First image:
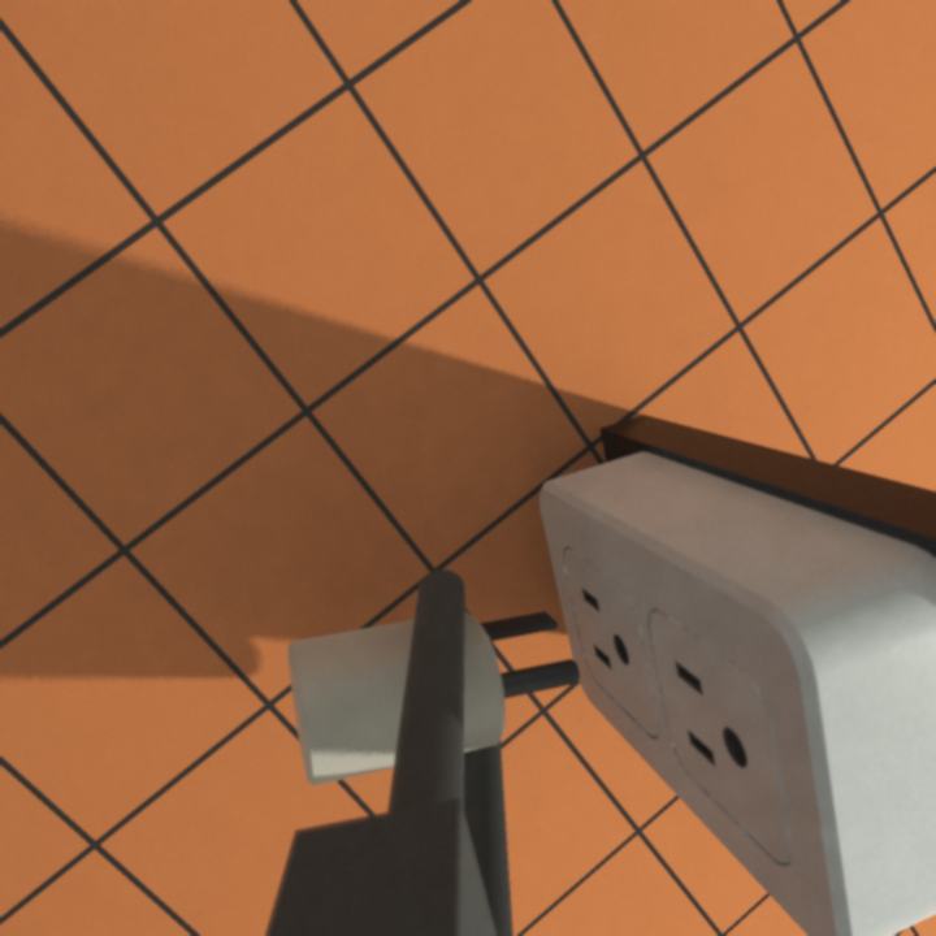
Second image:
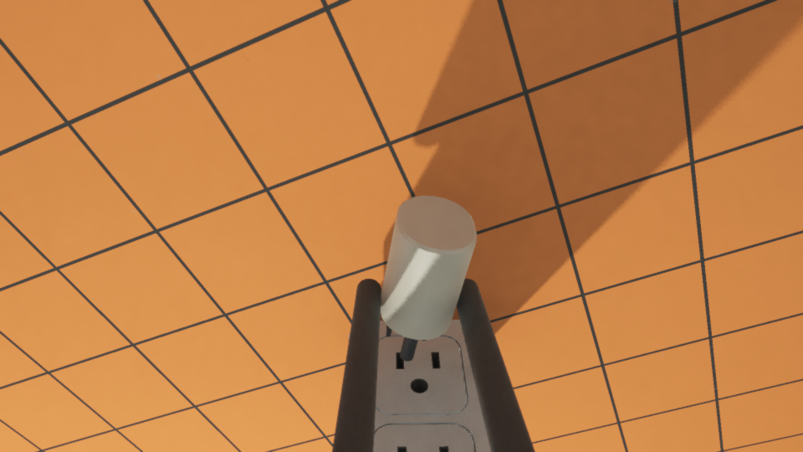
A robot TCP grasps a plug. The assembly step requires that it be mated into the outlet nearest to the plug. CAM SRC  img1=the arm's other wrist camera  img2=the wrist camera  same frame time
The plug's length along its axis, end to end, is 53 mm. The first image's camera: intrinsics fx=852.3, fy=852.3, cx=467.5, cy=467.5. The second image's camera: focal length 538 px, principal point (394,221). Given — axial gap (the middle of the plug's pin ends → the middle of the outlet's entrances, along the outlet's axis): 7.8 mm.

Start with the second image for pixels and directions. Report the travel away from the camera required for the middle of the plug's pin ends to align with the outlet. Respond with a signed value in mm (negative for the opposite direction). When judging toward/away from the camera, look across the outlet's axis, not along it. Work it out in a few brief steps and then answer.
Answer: The second image: tip at (406,343), outlet at (418,371)
The first image: tip at (563,658), outlet at (607,637)
Let g be the gap along the axis, d the offset away from the second image's camera, and s the offset to the right in the second image
s ≈ -4.6 mm
In the second image it looks 9.3 mm out along the axis: 0.64 g + 0.77 d + 0.01 s = 9.3
In the first image it looks 9.6 mm out along the axis: 0.95 g + 0.26 d - 0.16 s = 9.6
Solving: g = 7.8 mm, d = 5.7 mm
So: -5.7
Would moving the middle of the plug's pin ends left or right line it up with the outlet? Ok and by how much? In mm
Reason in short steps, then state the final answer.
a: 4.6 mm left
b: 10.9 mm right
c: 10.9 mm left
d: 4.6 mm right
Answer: Tip at (406,343), outlet at (418,371)
Gap along the axis ≈ 7.8 mm
Pushed straight in, it lands at (405,358)
Its miss has a component of 13.1 px left
Scale that way ≈ 2.84 px/mm
Offset = 13.1 / 2.84 = 4.6 mm
So: d
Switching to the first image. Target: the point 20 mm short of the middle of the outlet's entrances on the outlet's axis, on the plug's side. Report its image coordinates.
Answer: (512,672)
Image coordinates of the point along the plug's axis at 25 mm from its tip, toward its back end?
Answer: (443,682)
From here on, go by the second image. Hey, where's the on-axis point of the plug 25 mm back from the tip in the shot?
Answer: (419,290)
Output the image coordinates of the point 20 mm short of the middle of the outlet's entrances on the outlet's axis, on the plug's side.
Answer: (420,331)
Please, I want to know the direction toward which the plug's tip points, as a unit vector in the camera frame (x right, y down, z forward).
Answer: [-0.16, 0.81, 0.57]
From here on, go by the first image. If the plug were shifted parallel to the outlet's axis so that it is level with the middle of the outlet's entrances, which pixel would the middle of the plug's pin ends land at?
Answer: (598,645)
